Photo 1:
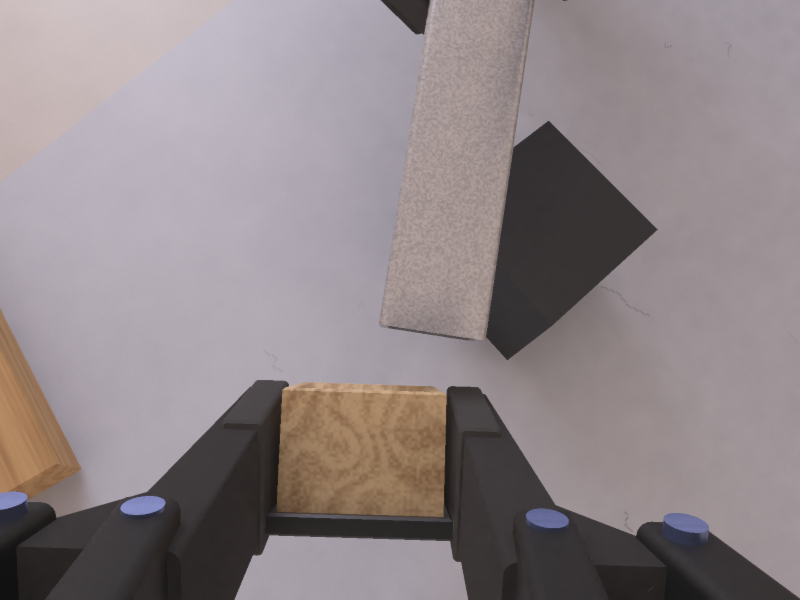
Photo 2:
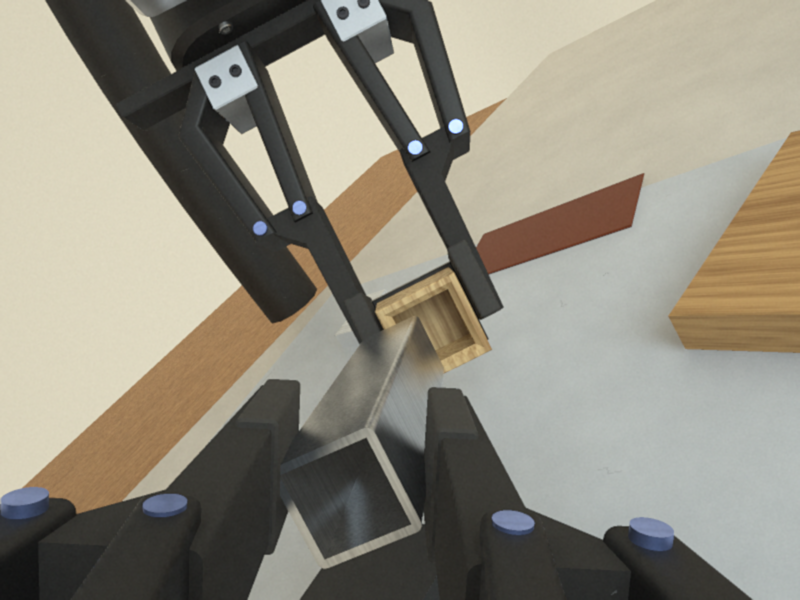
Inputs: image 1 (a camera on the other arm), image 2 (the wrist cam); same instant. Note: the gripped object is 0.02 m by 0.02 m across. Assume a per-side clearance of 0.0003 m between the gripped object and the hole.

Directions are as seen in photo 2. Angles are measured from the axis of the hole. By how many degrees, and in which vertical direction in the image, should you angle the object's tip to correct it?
2° down
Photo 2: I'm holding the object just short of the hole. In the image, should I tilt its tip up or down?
Down
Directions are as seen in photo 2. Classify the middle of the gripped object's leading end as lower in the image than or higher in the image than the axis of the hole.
lower
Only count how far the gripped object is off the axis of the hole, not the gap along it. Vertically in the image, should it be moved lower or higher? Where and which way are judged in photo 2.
Higher
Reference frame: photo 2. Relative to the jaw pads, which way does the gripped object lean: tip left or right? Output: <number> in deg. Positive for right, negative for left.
7
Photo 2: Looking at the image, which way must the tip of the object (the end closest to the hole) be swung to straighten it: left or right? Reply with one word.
left
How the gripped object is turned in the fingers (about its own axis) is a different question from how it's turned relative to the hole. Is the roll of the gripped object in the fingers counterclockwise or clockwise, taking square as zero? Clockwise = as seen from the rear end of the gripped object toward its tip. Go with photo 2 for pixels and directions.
counterclockwise
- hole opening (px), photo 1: (367,386)
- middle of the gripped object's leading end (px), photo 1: (429,333)
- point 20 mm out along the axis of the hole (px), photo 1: (371,285)
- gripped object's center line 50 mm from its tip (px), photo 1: (466,91)
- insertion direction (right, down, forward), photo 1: [-0.03, 0.99, -0.09]
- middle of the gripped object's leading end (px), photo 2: (402,356)
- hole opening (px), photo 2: (434,331)
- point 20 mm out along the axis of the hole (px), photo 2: (438,343)
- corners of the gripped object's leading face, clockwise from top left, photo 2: (360,341), (417,314), (445,371), (388,397)
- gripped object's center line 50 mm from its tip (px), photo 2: (380,411)
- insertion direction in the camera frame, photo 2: [0.00, -0.13, 0.99]
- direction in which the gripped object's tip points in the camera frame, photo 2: [0.11, -0.17, 0.98]
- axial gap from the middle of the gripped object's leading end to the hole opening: 11 mm
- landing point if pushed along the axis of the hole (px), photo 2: (402,348)
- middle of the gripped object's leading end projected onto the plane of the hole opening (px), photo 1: (428,388)
